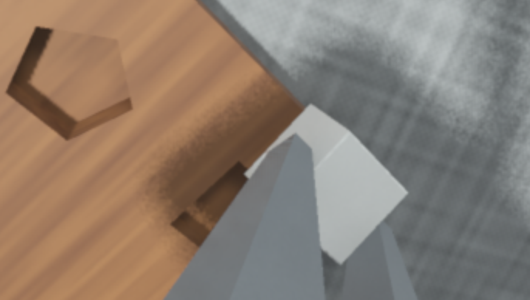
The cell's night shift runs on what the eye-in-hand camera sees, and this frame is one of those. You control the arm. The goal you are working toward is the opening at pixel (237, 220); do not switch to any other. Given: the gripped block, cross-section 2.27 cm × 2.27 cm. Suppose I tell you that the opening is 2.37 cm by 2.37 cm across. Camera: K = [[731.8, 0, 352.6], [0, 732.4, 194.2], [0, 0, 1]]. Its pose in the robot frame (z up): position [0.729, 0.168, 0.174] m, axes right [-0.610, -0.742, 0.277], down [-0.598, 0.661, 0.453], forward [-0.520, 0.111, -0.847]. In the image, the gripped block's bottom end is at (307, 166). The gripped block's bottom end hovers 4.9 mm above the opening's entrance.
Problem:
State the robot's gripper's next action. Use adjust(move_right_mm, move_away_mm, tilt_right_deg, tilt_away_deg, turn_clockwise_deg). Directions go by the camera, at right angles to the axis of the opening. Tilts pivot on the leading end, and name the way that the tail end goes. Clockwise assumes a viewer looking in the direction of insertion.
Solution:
adjust(-21.1, 9.6, -10, 1, 0)
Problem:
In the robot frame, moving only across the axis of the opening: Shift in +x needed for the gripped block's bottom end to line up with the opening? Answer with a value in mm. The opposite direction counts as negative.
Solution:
-0.5
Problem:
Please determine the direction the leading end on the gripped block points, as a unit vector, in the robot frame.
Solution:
[0.05, 0.16, -0.98]
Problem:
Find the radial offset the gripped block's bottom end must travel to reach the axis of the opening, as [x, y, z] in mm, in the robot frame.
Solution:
[-0.5, 23.2, 0.0]
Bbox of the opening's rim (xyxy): [169, 160, 301, 276]
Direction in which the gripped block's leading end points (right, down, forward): [-0.43, -0.37, 0.83]
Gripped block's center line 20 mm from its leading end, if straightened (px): (327, 205)
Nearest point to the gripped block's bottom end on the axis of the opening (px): (239, 230)
